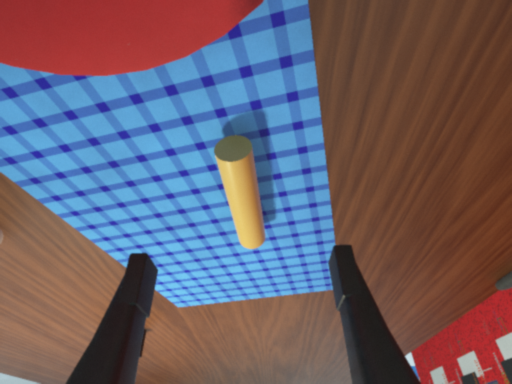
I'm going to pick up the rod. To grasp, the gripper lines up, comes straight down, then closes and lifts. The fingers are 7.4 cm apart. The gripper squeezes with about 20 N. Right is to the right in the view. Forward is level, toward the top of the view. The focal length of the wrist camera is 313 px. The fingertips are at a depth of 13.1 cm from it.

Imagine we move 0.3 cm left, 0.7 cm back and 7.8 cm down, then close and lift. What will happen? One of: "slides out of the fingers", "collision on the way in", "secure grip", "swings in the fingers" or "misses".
secure grip

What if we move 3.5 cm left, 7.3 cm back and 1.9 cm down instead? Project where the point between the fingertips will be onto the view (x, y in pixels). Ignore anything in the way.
(191, 286)

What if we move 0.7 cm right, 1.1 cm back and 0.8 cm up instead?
(258, 286)

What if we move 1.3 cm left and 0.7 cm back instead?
(212, 265)

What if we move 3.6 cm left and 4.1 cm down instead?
(169, 185)

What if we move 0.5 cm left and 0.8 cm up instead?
(229, 277)

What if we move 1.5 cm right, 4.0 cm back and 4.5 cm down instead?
(269, 221)

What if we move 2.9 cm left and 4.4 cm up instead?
(151, 382)

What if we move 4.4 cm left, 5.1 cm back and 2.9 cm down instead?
(171, 255)
